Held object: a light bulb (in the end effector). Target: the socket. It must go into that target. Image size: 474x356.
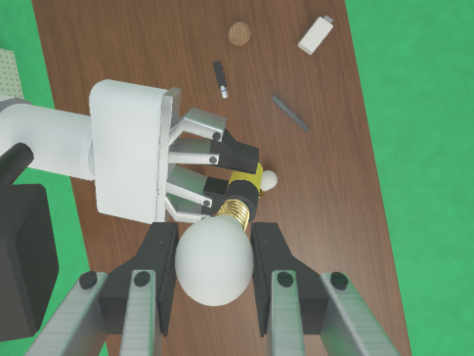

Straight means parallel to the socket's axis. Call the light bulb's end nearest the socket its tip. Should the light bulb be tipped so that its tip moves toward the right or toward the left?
Its tip should move toward the left.
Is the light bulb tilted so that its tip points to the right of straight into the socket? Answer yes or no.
yes
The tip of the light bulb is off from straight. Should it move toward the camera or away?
toward
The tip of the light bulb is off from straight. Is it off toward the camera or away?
away
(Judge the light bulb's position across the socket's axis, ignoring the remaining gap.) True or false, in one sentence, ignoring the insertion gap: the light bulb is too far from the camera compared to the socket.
False, it is not too far from the camera.
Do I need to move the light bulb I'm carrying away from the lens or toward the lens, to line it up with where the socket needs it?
I need to move it away from the lens.
